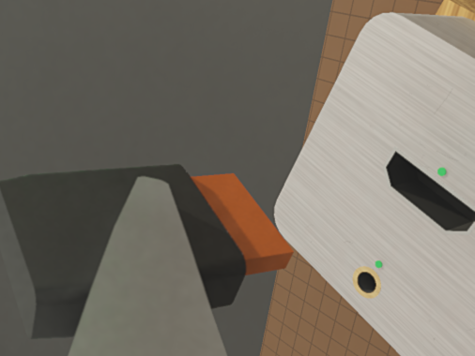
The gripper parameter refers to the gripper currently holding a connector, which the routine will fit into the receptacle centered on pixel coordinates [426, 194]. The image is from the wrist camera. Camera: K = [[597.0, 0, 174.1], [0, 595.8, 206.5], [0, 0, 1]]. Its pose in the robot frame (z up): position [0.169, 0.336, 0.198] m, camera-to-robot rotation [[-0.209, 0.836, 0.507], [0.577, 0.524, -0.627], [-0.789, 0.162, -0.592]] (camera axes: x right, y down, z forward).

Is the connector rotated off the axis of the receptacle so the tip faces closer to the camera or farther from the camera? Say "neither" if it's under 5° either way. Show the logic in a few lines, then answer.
Tip at [256, 223]
30 mm back along its center line: [120, 241]
If it were straight, that would be at [135, 254]
The difference has a component of 12.6 px farther from the camera
At about 2.93 px/mm, that's 12.6 / 2.93 = 4.3 mm
Its tail end leans asin(4.3 / 30) = 8° that way, so its tip points closer to the camera
Final answer: Closer
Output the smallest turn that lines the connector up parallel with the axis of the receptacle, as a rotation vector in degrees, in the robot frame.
[-10, -2, 0]
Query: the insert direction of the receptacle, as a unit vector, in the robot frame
[0.00, 0.00, -1.00]
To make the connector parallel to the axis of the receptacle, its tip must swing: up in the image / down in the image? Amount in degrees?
Up, 6°
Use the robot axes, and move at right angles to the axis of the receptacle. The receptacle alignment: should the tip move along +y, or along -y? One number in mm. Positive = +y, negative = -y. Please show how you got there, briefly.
Move down in the image ≈ 3.3 mm, along [0.72, 0.70, 0.00]
Move farther from the camera ≈ -10.0 mm, along [0.70, -0.72, 0.00]
y: 3.3 × 0.7 + -10.0 × -0.72 = 9.5 mm
Final answer: +9.5
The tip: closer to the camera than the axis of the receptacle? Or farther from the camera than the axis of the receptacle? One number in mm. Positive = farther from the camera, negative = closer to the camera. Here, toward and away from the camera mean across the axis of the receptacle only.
+10.0
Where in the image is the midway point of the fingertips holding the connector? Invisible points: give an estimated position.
[139, 220]
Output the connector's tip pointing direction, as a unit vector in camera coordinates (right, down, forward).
[0.88, -0.09, 0.46]
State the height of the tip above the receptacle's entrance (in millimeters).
45.7 mm
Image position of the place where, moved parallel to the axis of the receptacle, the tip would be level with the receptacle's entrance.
[386, 191]
